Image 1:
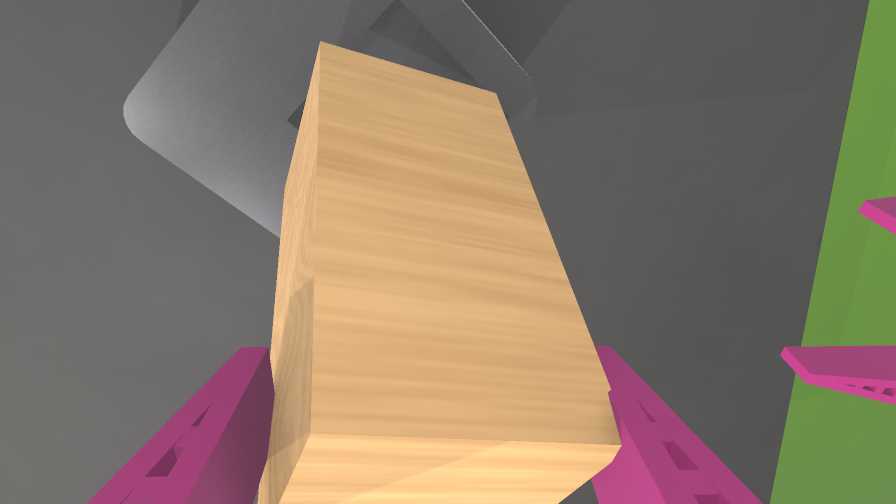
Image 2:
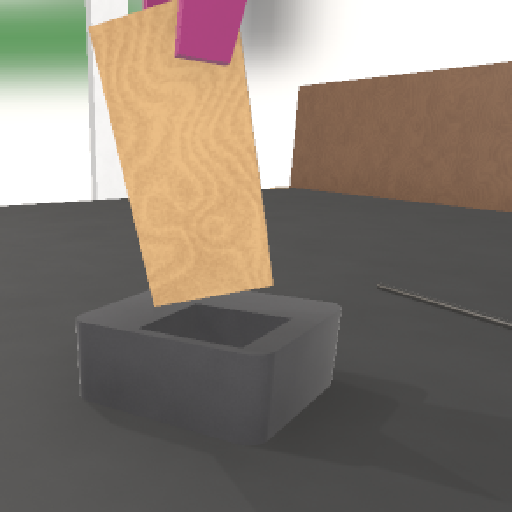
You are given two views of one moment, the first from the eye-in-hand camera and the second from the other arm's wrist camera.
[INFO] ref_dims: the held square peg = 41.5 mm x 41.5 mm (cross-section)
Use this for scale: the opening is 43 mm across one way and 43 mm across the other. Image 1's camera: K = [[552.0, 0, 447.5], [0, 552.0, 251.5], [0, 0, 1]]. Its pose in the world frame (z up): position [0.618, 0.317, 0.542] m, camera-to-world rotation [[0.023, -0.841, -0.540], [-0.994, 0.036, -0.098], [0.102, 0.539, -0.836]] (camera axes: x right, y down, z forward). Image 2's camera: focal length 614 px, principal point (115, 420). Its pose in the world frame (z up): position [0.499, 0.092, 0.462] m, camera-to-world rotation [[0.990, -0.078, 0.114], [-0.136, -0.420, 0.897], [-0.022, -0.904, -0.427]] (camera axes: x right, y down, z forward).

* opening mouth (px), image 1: (400, 118)
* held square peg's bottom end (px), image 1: (385, 143)
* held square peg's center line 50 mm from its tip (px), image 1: (404, 301)
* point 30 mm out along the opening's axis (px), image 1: (404, 162)
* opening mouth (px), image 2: (216, 323)
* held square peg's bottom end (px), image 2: (214, 276)
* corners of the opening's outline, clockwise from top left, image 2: (137, 328), (195, 303), (292, 318), (242, 348)
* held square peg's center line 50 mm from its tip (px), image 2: (189, 134)
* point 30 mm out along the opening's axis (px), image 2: (220, 242)
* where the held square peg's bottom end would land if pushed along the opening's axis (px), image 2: (212, 320)
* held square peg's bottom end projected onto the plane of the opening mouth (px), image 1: (385, 119)
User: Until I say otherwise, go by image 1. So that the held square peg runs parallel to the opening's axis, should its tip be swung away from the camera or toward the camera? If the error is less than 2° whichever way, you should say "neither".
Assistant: away
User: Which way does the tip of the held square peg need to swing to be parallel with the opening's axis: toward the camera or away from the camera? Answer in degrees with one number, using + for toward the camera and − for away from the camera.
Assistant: -14
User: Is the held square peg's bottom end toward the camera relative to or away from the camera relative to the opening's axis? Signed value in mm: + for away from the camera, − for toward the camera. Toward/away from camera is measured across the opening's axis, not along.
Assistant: 0.2
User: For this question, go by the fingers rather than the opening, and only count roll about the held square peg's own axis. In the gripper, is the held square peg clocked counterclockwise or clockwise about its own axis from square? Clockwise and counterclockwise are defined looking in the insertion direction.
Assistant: clockwise
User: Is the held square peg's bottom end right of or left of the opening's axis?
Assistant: left
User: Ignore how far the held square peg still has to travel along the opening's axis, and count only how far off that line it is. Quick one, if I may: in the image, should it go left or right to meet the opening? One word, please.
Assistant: right
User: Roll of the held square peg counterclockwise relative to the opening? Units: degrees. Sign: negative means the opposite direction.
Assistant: 26
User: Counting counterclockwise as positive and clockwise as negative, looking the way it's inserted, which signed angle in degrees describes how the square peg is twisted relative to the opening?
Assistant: 26°
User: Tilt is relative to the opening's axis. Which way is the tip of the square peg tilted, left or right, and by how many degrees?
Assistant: Left, 3 degrees
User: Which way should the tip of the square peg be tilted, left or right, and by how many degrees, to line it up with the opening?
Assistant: Right, 3 degrees
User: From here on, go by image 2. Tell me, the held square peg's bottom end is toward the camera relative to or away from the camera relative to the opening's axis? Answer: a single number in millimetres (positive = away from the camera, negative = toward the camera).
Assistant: 3.8
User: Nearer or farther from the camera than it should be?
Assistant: farther
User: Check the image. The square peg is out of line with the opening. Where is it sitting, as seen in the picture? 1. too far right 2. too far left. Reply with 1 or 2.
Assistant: 2
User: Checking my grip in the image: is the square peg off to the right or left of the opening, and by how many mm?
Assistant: Left, 1.5 mm
